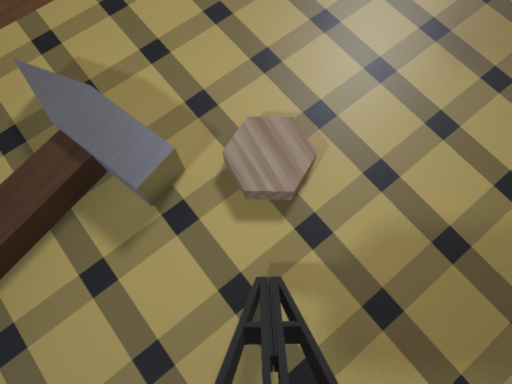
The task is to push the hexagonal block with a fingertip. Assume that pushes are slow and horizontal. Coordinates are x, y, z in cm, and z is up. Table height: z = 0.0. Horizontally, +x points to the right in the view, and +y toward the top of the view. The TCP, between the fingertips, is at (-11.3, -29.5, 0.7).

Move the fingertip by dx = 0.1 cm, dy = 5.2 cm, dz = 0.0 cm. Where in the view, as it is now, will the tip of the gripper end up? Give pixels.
(270, 175)

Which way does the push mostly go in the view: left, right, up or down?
up

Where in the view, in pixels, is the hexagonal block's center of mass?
(269, 157)

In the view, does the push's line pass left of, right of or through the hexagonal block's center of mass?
Through it

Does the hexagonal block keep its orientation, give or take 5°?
Yes.

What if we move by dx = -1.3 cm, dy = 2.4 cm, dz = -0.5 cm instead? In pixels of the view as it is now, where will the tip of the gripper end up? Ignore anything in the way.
(241, 233)
